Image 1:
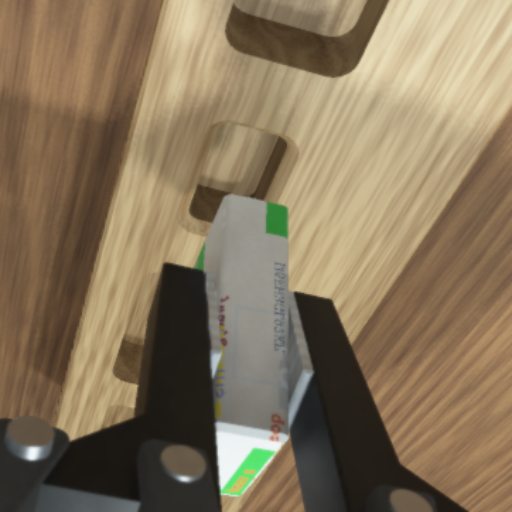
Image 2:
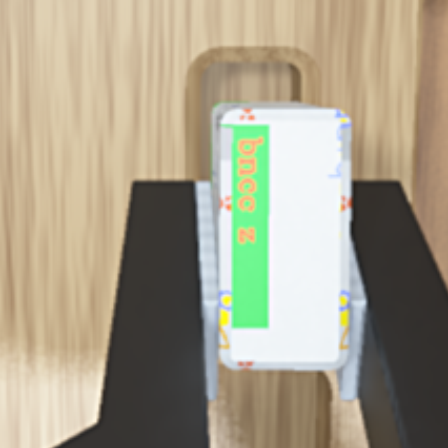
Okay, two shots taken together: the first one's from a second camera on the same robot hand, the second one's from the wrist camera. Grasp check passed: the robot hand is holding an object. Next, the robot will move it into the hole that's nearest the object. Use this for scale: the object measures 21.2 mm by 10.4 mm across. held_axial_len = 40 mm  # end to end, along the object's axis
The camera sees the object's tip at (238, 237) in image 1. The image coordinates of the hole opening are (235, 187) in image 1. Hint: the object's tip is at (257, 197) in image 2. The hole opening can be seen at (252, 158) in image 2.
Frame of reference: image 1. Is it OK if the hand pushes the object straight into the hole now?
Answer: Not yet. Tilt the object's back end 2 deg to the left and 6 deg toward the viewer, pivoting on its tip. Shift the object 1 mm to the left and 2 mm away from the viewer. Then slide it straight in.
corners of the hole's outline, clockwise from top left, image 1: (219, 127), (290, 146), (248, 240), (184, 223)
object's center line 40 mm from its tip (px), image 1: (228, 464)
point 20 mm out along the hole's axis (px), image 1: (227, 268)
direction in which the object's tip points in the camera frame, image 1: [0.08, -0.81, 0.58]
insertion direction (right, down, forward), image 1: [0.12, -0.74, 0.66]
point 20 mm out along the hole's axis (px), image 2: (273, 188)
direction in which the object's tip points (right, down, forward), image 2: [0.02, -0.09, 1.00]
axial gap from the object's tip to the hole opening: 14 mm
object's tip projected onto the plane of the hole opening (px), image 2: (244, 174)
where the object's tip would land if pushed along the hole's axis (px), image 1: (243, 180)

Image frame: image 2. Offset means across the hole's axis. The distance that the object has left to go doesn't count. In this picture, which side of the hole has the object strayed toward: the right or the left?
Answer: It has strayed toward the left.

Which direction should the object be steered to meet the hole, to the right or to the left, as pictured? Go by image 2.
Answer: It should be steered to the right.
